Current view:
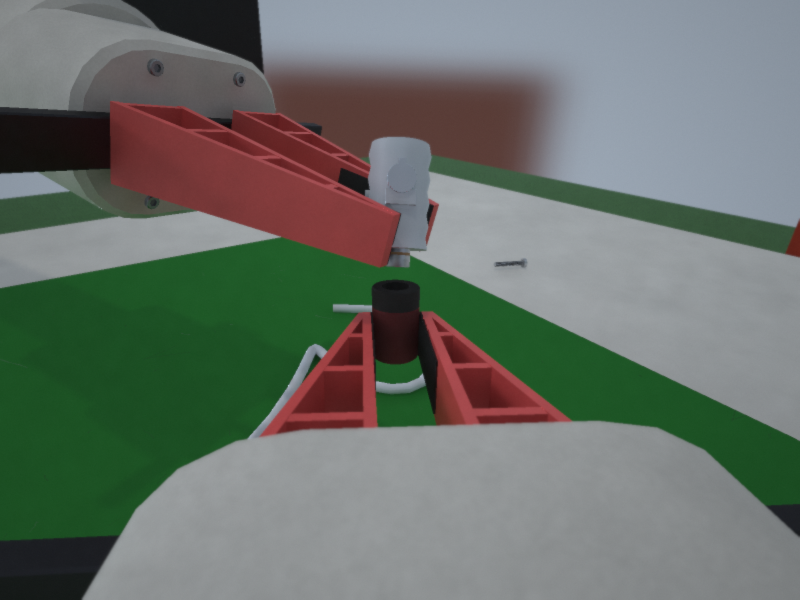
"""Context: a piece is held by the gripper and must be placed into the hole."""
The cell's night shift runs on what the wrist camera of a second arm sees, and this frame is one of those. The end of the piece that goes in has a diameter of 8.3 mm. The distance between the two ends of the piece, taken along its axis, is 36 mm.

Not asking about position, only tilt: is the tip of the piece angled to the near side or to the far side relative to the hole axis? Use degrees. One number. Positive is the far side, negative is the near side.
-16
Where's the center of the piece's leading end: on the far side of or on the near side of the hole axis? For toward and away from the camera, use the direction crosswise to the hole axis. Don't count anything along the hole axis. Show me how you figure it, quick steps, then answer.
Tip at (395, 267), hole at (395, 286)
Gap along the axis ≈ 8.3 mm
Pushed straight in, it lands at (395, 293)
Its miss has a component of 7.6 px to the near side
Scale that way ≈ 0.97 px/mm
Offset = 7.6 / 0.97 = 7.8 mm
So: near side
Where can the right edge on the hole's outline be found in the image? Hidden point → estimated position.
(409, 286)
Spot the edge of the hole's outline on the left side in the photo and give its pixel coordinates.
(381, 285)
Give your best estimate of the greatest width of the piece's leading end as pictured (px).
27
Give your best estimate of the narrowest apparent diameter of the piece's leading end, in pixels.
1
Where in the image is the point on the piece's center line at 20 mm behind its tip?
(398, 198)
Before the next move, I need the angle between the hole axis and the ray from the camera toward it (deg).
73
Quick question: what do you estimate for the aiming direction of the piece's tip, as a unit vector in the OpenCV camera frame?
[-0.04, 1.00, 0.05]
